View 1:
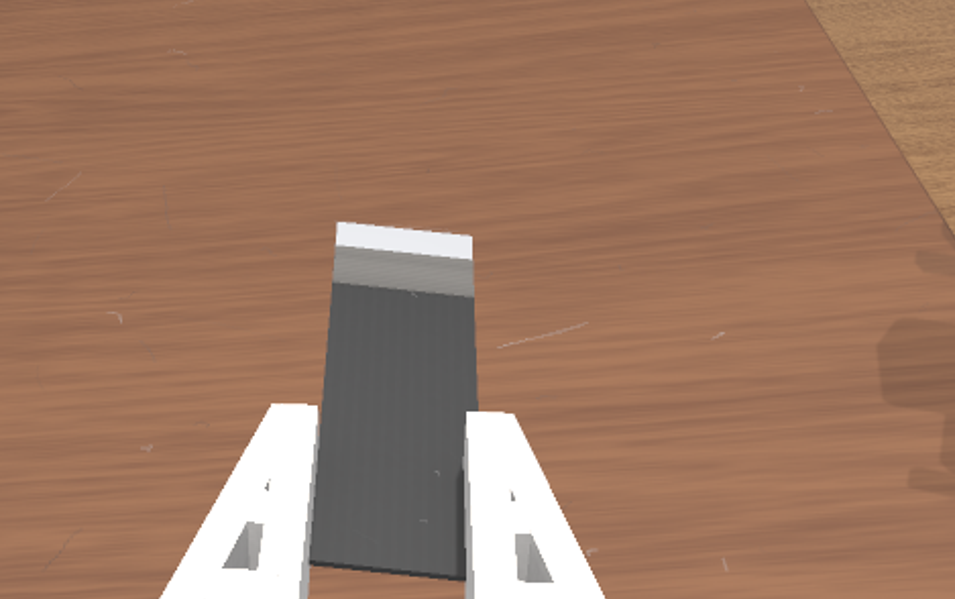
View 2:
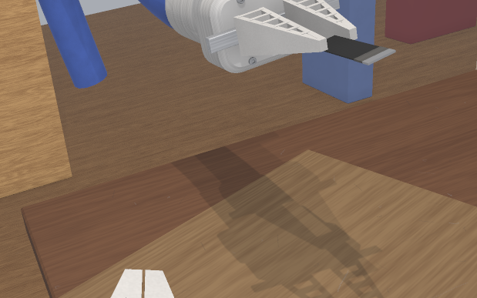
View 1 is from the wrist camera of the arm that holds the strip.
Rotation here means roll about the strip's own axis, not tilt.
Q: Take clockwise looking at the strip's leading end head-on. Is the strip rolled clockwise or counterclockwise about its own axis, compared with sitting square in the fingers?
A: counterclockwise

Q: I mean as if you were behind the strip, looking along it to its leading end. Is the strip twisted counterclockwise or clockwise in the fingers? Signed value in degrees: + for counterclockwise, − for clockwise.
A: -5

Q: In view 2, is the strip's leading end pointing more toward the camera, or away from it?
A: toward
